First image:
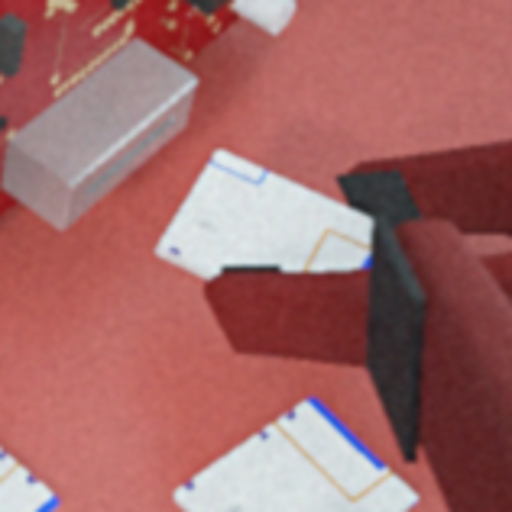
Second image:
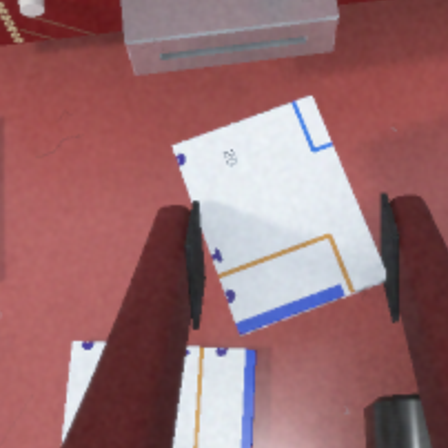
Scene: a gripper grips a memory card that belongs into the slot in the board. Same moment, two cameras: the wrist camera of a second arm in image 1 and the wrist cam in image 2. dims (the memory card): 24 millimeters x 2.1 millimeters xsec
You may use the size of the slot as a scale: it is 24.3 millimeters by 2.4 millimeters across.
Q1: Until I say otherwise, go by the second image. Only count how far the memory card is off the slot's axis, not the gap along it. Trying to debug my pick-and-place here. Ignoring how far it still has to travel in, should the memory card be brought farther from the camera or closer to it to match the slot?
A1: Closer
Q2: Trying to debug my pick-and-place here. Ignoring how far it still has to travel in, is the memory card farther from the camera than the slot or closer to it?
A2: Farther
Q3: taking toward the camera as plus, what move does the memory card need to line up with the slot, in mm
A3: +1.4 mm
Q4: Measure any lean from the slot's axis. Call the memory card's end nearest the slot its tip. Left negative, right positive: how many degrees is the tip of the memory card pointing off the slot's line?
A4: -13.0°
